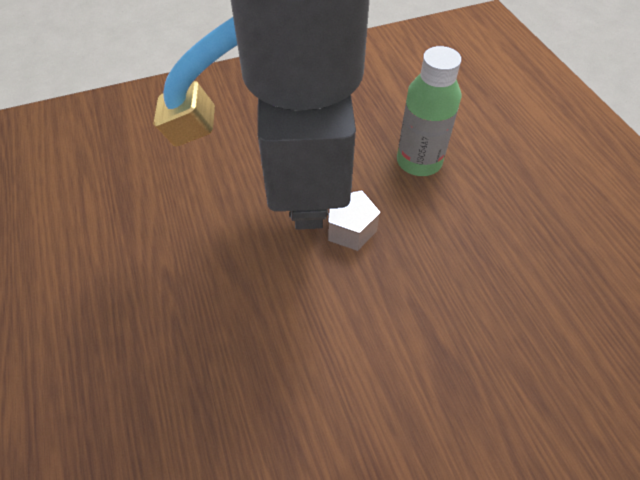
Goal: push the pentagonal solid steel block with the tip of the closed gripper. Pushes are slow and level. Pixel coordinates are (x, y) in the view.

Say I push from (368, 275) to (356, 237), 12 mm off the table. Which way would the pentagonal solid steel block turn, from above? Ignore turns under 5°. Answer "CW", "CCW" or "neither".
neither
